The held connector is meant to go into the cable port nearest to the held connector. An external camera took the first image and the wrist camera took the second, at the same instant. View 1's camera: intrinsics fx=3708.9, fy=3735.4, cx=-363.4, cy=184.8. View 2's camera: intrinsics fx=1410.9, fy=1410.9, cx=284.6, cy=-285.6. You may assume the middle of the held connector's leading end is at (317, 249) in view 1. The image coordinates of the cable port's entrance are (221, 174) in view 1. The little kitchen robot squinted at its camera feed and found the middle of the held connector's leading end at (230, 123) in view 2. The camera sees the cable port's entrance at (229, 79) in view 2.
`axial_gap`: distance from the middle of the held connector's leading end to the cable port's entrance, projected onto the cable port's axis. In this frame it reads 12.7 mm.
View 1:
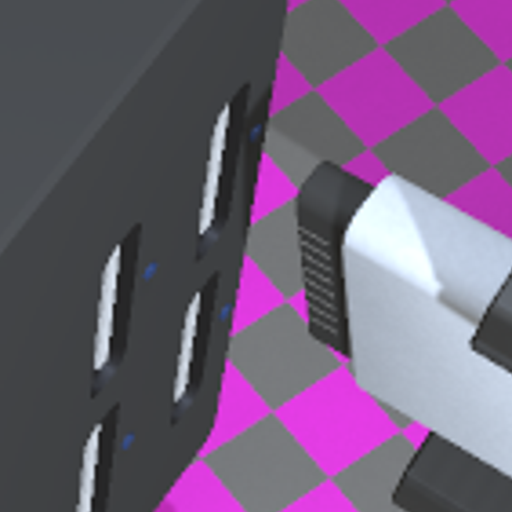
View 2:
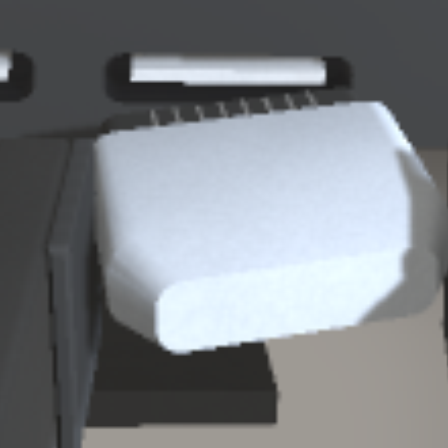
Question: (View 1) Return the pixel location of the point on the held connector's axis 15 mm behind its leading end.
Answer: (441, 320)
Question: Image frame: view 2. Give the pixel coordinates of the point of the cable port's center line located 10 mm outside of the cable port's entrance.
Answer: (234, 122)
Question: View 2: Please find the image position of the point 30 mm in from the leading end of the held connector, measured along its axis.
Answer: (290, 274)
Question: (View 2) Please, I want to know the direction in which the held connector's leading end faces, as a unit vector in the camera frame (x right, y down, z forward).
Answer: [-0.23, -0.21, 0.95]
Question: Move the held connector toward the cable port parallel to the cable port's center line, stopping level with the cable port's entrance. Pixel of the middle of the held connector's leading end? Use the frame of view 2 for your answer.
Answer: (224, 69)
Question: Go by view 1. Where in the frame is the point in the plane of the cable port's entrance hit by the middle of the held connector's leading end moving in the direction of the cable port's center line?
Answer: (213, 187)
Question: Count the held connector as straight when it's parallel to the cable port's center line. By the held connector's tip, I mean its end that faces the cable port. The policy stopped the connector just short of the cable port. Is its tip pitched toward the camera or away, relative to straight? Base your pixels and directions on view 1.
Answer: Its tip is pitched away from the camera.
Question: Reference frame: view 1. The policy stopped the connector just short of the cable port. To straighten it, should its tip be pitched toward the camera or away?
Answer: Its tip should be pitched toward the camera.
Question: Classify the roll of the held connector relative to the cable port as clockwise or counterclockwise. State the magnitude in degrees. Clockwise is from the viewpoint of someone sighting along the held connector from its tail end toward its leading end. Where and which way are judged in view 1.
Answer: counterclockwise, 4 degrees
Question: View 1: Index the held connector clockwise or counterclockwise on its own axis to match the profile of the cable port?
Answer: clockwise
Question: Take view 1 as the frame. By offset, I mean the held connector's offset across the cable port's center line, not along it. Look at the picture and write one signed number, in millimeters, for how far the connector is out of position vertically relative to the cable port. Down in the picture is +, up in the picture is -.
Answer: +1.6 mm
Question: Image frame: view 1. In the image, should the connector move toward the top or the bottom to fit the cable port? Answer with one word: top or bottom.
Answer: top
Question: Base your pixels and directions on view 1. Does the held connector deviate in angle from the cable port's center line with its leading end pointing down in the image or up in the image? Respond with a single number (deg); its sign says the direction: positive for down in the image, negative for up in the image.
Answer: 1
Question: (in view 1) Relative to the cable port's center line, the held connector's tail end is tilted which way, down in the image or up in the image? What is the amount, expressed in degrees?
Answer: up, 1 degree
